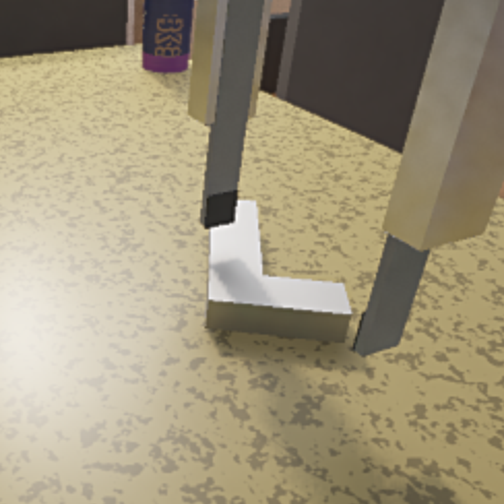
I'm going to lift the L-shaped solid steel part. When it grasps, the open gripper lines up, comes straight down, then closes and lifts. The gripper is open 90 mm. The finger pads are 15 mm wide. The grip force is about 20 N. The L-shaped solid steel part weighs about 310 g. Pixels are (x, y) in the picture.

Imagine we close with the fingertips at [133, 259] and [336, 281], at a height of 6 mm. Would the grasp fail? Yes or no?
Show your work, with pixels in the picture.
Way in: clear.
The fingers overlap it by 9 mm from their tips.
Width at the pads: 22 mm
Once gripped, the pads press on it head-on.
Weight: about 310 g
Center of mass: [249, 269], 6 mm horizontally from the middle of where it's gripped
The pads can hold that.
Answer: No
